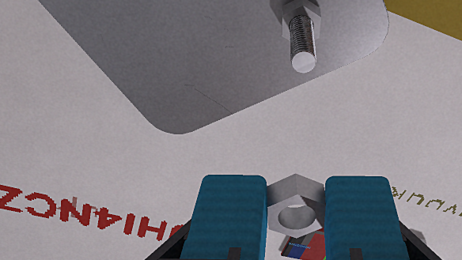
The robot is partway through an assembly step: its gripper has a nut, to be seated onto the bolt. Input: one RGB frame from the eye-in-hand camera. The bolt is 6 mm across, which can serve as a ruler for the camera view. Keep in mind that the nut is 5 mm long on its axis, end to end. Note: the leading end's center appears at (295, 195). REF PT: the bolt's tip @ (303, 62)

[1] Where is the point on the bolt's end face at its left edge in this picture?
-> (291, 63)
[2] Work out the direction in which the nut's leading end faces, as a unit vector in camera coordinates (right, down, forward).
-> [-0.08, -0.76, 0.65]
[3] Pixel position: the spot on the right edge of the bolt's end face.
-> (316, 61)
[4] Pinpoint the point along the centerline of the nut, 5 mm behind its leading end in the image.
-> (296, 216)
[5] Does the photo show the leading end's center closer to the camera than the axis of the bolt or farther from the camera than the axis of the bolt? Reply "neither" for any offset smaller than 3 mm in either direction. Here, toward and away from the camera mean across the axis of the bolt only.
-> neither
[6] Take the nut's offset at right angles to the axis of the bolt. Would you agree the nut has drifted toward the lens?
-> Yes
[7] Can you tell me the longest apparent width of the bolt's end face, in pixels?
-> 25
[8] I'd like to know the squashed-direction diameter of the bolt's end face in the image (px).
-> 22
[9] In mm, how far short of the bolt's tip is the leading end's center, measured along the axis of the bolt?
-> 43.2 mm
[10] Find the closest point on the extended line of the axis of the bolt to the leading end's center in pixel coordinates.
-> (312, 198)
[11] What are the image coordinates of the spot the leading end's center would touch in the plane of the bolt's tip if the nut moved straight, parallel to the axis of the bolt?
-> (290, 59)
